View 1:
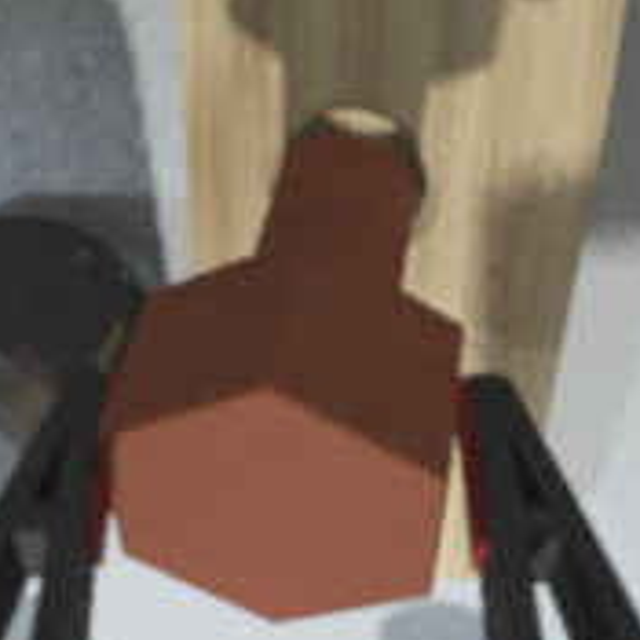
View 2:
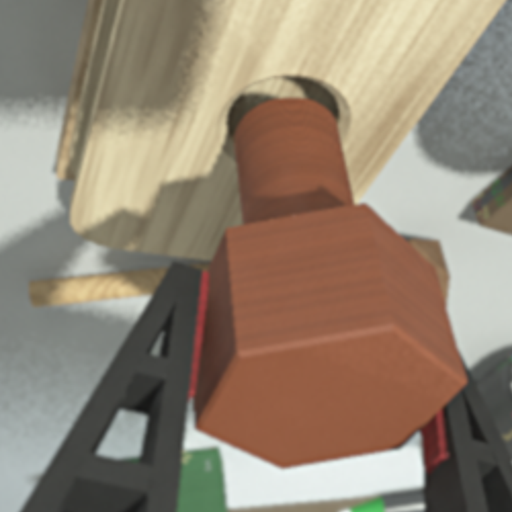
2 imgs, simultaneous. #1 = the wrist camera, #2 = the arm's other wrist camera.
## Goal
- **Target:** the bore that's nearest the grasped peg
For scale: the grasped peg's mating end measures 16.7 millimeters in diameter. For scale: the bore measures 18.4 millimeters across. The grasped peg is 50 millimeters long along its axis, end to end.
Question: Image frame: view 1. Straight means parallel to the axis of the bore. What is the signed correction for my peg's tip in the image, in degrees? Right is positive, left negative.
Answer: 5°
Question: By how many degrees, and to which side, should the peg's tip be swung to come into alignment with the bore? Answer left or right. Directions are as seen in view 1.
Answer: 5 degrees, right
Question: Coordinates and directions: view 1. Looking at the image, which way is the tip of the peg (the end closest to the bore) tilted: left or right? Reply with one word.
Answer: left
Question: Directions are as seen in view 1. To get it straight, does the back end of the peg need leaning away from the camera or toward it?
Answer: Toward the camera
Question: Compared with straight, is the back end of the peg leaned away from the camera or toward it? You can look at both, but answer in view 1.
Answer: Away from the camera
